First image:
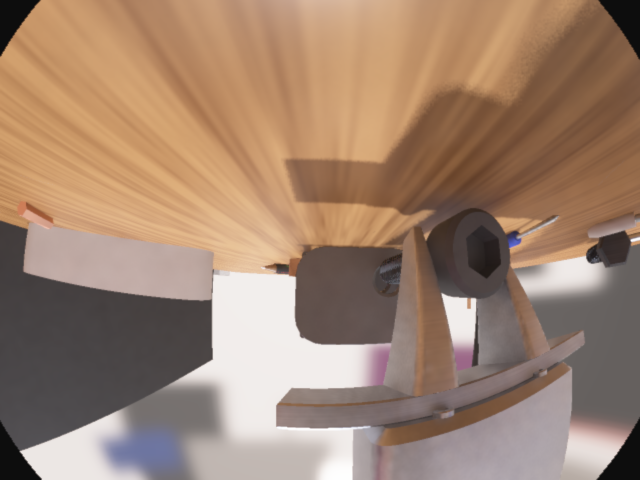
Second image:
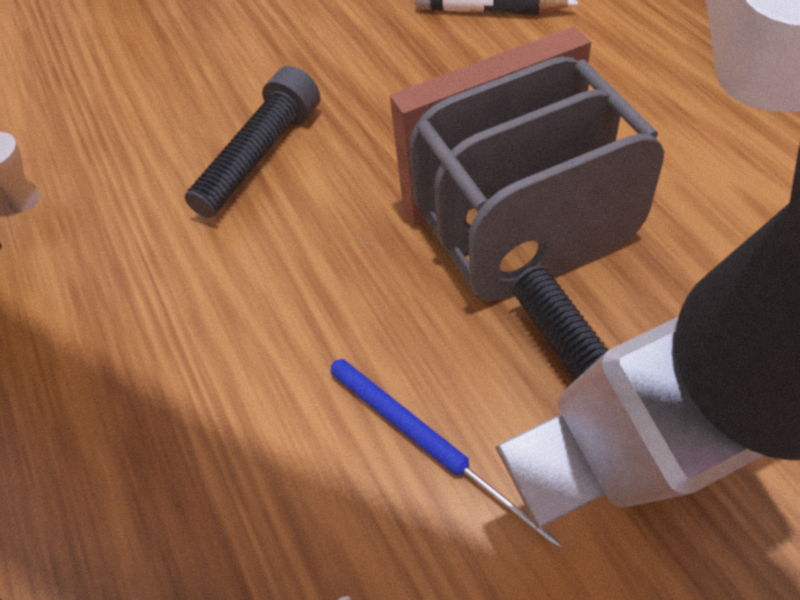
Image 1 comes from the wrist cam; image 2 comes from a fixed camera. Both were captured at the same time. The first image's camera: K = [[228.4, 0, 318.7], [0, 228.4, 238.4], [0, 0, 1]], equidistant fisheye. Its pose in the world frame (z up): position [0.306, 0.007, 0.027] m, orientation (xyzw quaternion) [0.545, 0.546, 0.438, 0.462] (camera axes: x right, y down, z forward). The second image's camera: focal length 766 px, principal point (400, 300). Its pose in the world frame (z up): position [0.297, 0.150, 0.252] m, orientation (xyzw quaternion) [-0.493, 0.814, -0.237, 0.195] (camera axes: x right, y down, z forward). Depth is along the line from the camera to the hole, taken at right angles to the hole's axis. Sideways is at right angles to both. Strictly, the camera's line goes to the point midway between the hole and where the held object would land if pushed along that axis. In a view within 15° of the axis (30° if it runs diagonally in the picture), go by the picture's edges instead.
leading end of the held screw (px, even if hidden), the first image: (391, 271)
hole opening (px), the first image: (388, 280)
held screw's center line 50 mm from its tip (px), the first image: (429, 263)
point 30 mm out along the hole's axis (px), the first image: (406, 279)
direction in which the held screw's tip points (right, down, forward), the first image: [0.00, 0.19, 0.98]
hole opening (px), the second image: (522, 261)
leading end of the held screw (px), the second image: (529, 279)
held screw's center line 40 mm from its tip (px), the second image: (588, 361)
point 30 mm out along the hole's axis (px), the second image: (565, 320)
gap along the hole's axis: 5.2 mm
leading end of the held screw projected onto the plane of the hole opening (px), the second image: (521, 270)
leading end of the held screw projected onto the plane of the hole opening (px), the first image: (388, 271)
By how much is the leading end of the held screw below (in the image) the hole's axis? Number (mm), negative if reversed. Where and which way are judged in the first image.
-5.5
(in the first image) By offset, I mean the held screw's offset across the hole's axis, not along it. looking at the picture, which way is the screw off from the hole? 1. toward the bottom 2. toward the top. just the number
2
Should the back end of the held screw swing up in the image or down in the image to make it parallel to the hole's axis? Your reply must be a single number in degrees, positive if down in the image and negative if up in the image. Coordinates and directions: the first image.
0
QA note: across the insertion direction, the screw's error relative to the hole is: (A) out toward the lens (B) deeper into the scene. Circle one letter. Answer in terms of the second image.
B
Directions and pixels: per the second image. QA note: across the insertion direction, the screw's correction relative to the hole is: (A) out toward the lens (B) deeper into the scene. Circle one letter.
A
